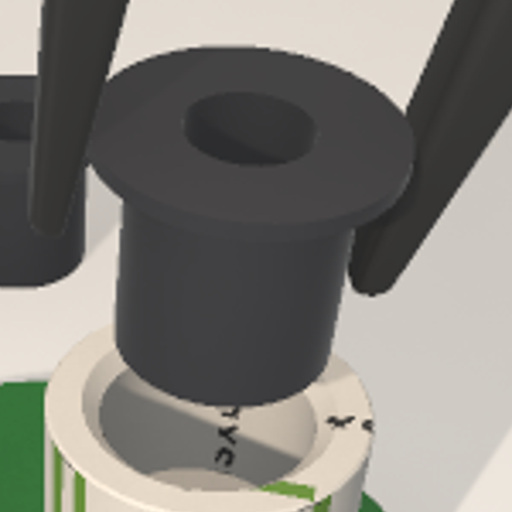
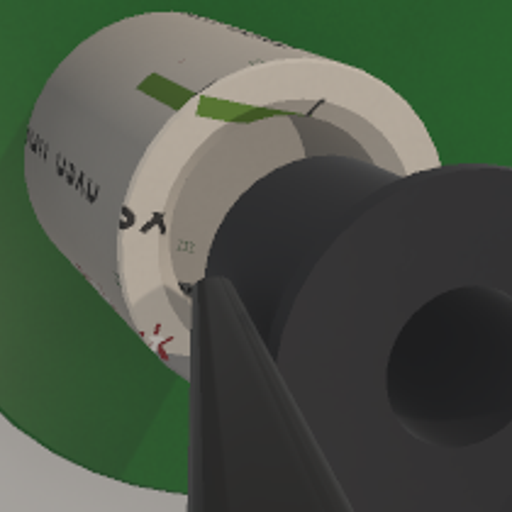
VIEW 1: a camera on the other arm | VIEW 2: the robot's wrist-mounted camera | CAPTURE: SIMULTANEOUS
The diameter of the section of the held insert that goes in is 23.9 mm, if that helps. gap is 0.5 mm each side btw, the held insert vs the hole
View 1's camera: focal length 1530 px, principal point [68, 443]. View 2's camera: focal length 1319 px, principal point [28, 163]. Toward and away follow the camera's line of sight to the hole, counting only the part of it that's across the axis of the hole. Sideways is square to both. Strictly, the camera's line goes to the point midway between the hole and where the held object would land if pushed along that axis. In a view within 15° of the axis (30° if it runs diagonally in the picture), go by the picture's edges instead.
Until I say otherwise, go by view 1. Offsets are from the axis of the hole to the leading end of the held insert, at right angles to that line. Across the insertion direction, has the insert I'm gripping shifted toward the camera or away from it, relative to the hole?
It has shifted away from the camera.
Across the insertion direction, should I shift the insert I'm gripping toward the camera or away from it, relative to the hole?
I should shift it toward the camera.
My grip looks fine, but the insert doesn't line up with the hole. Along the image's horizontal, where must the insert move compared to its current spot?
To the left of it.
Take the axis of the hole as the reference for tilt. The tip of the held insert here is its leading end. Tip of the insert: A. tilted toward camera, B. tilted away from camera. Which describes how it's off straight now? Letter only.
B
